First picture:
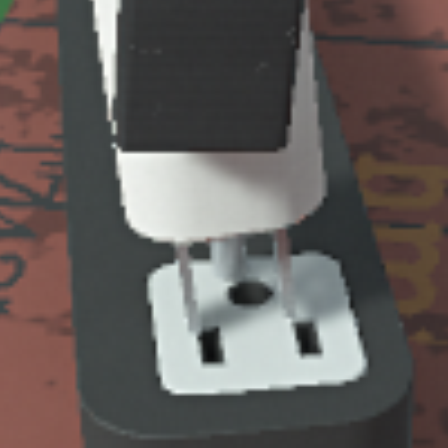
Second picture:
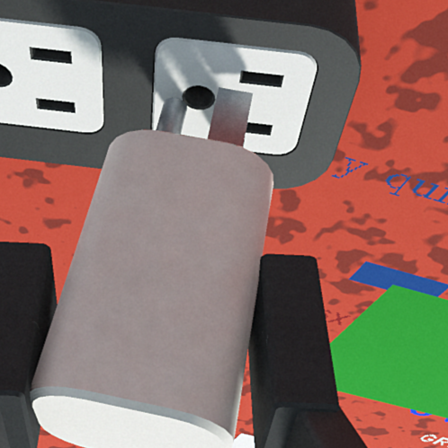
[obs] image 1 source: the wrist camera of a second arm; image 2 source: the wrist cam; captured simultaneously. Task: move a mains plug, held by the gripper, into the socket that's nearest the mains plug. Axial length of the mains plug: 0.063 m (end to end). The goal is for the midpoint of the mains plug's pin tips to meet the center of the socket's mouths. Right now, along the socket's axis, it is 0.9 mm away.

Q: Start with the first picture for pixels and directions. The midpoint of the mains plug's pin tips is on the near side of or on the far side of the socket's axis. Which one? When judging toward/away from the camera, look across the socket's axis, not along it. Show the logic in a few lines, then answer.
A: The first picture: tip at (236, 296), socket at (254, 319)
The second picture: tip at (206, 109), socket at (229, 101)
Let g be the gap along the axis, d the offset away from the first picture's camera, and s the offset to the right in the first picture
s ≈ -2.4 mm
In the first picture it looks 3.1 mm out along the axis: 0.8 g + 0.6 d = 3.1
In the second picture it looks -4.3 mm across the axis (right is positive): -0.99 d + 0.16 s = -4.3
Solving: g = 0.9 mm, d = 4.0 mm
So: far side
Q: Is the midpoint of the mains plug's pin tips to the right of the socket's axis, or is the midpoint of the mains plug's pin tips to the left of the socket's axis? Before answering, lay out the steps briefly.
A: Tip at (236, 296), socket at (254, 319)
Gap along the axis ≈ 0.9 mm
Pushed straight in, it lands at (236, 301)
Its miss has a component of 17.6 px left
Scale that way ≈ 7.48 px/mm
Offset = 17.6 / 7.48 = 2.4 mm
So: left
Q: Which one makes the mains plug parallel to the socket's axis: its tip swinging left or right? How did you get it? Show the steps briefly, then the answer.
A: Tip at (236, 296)
20 mm back along its center line: (218, 163)
If it were straight, that would be at (233, 169)
The difference has a component of 15.2 px left
At about 7.79 px/mm, that's 15.2 / 7.79 = 2.0 mm
Its tail end leans asin(2.0 / 20) = 6° that way, so its tip points right
So: left
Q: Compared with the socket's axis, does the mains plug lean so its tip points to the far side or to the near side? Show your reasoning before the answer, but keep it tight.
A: If it were straight, the mains plug would be seen about 54° from end-on
It's seen about 59° from end-on
Its tail end leans 59 - 54 = 5° to the far side, so its tip points to the near side
So: near side
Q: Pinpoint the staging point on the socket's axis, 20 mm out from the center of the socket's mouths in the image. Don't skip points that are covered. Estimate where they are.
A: (252, 191)
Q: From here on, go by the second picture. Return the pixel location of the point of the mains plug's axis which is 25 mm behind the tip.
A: (180, 217)
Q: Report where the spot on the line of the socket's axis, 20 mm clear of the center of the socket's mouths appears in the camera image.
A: (222, 180)
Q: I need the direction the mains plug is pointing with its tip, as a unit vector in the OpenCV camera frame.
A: [0.20, -0.80, 0.57]
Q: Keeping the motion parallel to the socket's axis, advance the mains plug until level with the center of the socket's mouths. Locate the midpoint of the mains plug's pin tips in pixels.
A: (206, 106)
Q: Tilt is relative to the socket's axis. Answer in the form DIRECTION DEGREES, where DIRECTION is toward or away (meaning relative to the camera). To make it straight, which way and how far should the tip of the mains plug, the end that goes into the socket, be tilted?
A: away 5
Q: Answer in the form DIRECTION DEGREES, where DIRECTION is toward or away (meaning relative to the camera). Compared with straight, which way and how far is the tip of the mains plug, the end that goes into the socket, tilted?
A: toward 5
